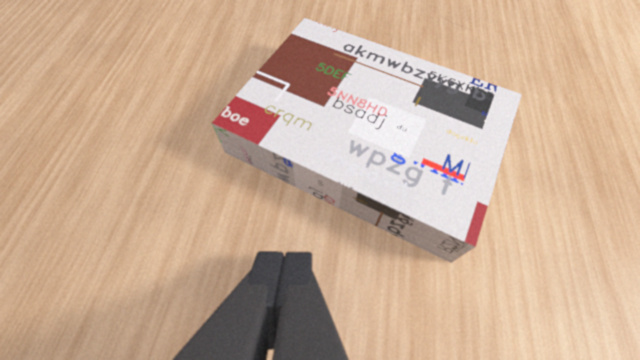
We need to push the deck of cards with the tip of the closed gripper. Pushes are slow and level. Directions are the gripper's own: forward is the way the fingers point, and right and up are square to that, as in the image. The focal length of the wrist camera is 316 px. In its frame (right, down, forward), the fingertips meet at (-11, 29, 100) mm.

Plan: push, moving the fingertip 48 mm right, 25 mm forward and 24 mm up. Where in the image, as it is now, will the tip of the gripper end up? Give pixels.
(418, 176)

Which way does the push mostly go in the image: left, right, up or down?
right

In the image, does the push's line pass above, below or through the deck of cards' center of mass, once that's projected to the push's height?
Below it

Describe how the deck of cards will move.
It slides, and turns counterclockwise by about 30° (seen from above).

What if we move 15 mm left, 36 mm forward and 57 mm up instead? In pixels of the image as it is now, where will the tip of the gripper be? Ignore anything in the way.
(251, 80)

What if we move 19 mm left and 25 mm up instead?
(219, 197)
